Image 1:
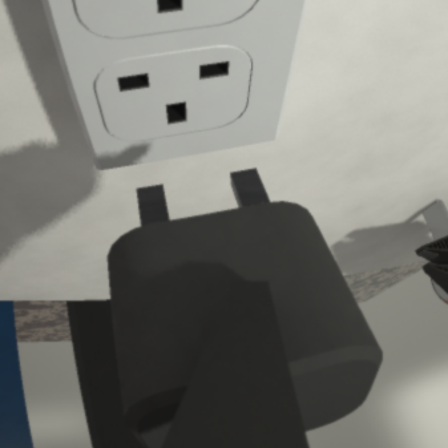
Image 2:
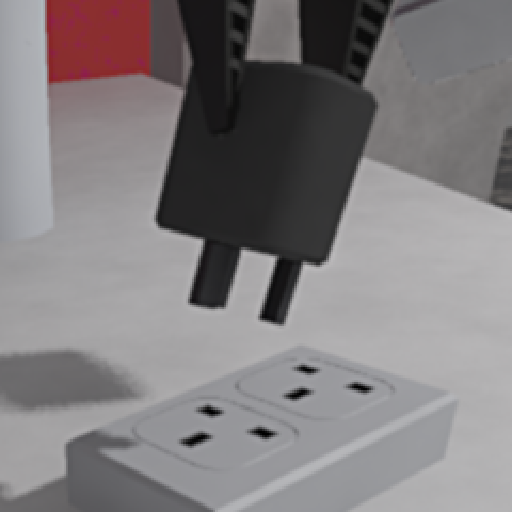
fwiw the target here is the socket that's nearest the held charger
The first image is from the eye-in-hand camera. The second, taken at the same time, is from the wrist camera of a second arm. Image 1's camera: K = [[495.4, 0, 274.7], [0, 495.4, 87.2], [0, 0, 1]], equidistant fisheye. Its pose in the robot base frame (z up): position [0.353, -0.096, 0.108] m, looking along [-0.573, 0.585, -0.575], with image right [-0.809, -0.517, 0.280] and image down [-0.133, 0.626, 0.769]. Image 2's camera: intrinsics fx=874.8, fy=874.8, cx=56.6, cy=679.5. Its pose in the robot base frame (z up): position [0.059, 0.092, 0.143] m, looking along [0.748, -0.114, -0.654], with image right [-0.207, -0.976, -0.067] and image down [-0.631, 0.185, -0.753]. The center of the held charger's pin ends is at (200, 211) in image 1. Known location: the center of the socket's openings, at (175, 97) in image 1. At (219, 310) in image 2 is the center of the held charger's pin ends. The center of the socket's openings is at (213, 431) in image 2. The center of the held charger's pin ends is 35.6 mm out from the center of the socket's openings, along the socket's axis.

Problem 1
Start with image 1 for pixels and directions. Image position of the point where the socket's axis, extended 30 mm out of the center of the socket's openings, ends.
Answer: (196, 191)
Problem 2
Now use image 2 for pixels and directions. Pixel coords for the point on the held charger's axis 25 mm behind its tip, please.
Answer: (247, 210)
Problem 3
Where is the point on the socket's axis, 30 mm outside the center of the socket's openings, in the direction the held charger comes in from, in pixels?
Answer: (218, 331)
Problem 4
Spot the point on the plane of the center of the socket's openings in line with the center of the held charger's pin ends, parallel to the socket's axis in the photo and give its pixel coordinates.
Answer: (213, 431)
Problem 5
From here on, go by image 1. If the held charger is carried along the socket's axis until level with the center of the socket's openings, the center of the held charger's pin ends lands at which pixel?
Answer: (175, 98)
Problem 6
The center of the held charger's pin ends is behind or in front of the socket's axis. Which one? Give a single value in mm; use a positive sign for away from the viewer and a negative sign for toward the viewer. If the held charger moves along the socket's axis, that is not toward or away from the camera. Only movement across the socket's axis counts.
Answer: 0.1
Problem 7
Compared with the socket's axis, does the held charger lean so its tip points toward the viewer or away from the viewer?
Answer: Away
